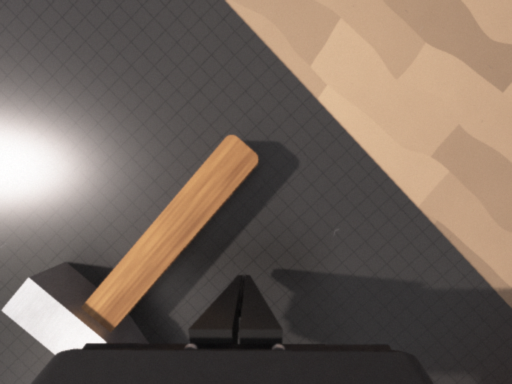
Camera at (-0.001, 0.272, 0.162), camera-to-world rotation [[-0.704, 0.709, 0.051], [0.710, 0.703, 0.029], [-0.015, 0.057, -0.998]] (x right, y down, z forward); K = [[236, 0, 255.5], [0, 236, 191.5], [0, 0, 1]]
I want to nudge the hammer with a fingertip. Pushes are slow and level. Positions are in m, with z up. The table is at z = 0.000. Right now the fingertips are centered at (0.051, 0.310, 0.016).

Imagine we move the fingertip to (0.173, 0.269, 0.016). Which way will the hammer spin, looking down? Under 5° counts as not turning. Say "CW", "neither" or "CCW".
CW

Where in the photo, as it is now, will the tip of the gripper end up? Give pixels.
(69, 363)

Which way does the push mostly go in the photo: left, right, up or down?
left

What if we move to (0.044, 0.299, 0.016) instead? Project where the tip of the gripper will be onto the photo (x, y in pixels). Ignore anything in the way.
(239, 258)

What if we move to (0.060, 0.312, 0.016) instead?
(236, 289)

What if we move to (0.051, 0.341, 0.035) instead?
(281, 332)

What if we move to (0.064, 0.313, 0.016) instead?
(233, 296)

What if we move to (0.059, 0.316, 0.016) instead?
(241, 294)
